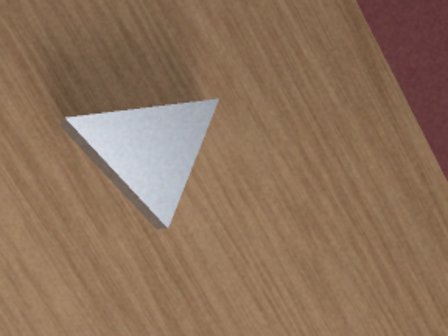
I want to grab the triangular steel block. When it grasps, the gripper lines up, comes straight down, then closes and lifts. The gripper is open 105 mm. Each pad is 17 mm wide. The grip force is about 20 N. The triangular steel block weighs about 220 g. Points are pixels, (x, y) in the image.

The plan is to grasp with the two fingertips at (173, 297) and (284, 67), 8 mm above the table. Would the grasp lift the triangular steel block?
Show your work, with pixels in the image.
Way in: clear.
Between the pads: nothing. They close 10 mm to the side of it.
Answer: No.
